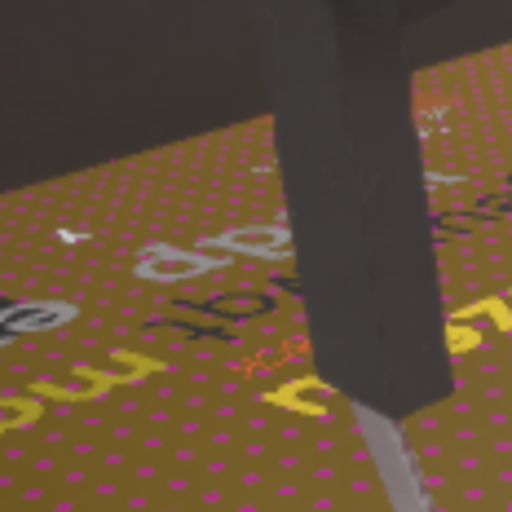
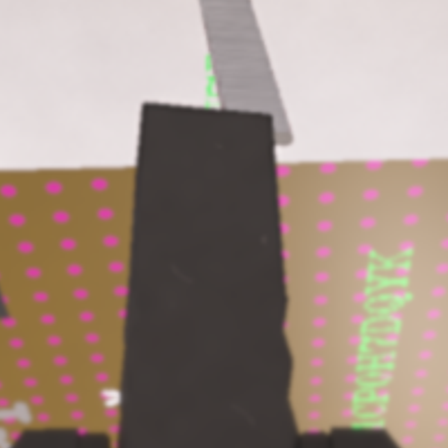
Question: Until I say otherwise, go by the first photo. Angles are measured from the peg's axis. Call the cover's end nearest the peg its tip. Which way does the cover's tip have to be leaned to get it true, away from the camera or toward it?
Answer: Away

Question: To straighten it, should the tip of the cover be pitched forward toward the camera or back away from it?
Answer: The tip should be pitched back away from the camera.

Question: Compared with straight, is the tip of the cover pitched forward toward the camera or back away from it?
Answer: The tip is pitched forward toward the camera.

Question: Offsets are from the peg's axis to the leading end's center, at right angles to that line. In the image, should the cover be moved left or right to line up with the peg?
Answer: Left

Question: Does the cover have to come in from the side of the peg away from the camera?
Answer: No

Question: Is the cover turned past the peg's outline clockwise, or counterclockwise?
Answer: clockwise

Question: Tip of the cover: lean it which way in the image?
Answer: Right

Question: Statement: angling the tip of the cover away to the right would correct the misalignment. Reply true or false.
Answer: true

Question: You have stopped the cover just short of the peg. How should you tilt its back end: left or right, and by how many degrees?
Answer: Left, 11°
